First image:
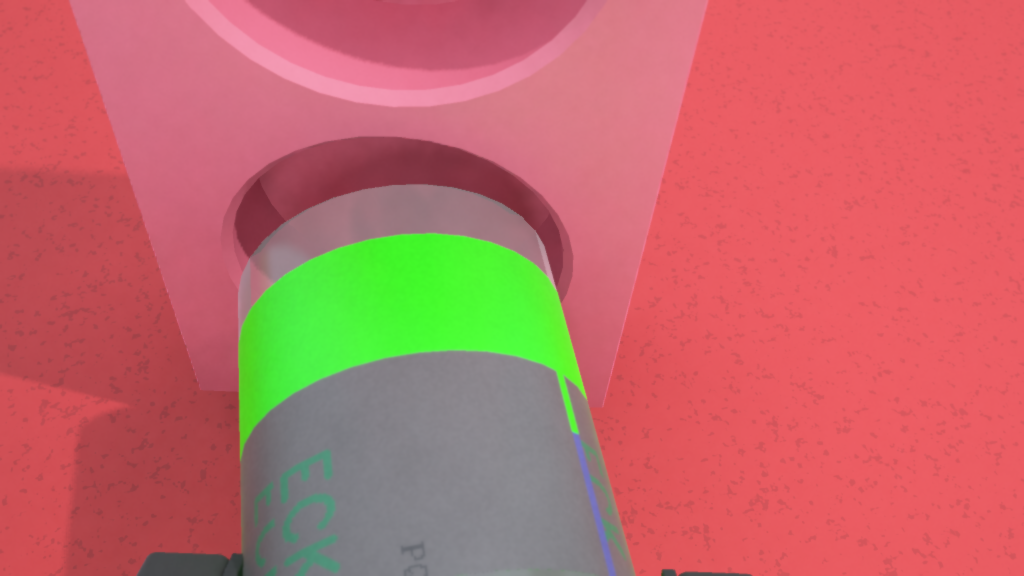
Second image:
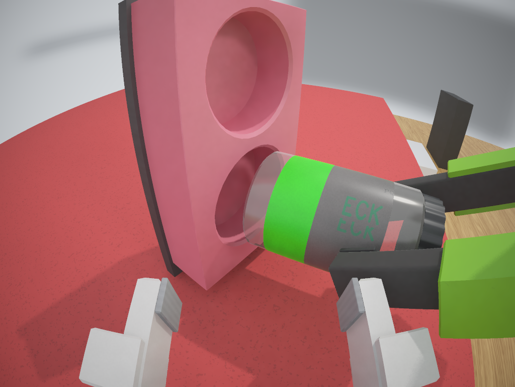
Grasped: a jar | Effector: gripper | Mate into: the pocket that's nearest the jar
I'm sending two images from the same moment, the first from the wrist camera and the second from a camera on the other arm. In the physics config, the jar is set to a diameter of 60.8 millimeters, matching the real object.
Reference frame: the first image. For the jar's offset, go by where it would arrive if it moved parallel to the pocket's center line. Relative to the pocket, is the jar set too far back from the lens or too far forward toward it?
Too far forward toward the lens, 3.7 mm.
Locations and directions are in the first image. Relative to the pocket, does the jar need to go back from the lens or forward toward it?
Back from the lens, 3.7 mm.
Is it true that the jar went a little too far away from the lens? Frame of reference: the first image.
No
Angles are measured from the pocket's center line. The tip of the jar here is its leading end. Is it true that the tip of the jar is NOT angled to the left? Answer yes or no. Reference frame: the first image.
no
